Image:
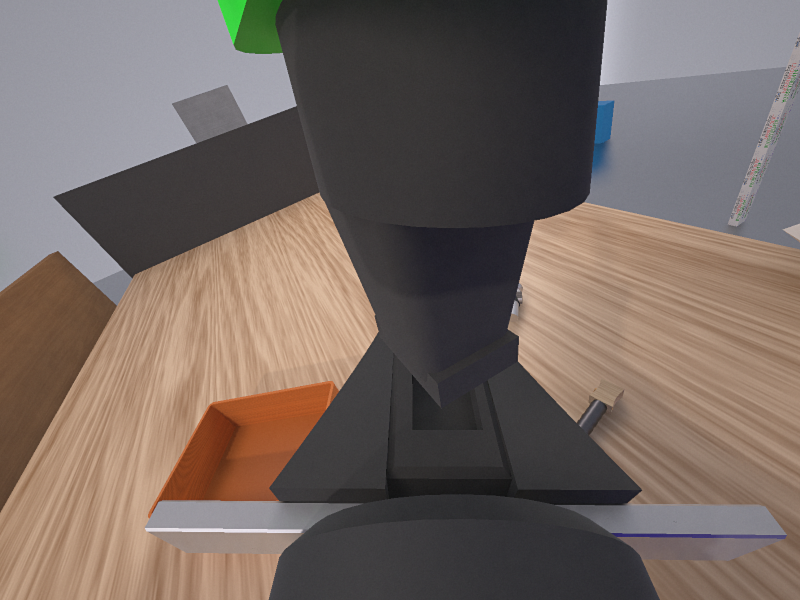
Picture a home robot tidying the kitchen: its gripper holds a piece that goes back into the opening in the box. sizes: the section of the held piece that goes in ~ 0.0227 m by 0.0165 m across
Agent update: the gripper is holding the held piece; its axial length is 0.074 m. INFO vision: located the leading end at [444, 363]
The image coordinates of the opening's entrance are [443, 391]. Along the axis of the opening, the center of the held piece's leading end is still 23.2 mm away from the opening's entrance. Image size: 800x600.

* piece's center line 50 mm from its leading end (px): [404, 57]
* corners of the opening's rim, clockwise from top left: [412, 360], [468, 360], [483, 429], [412, 430]
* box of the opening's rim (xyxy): [412, 360, 483, 430]
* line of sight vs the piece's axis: 45.0 degrees
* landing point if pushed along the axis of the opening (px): [440, 430]
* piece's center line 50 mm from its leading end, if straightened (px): [461, 49]
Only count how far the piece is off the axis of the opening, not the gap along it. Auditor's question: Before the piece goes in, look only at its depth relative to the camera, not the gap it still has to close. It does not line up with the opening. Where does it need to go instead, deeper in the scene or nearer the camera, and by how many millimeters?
Deeper in the scene, 12 mm
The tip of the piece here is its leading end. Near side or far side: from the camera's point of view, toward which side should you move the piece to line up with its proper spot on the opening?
Far side
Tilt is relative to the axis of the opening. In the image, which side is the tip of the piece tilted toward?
Right
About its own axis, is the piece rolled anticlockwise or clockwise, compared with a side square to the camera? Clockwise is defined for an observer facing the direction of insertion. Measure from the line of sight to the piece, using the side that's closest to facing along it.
anticlockwise
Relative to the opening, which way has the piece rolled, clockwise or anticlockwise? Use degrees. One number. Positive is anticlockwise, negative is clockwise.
30.6
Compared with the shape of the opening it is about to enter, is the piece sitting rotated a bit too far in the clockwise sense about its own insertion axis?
No
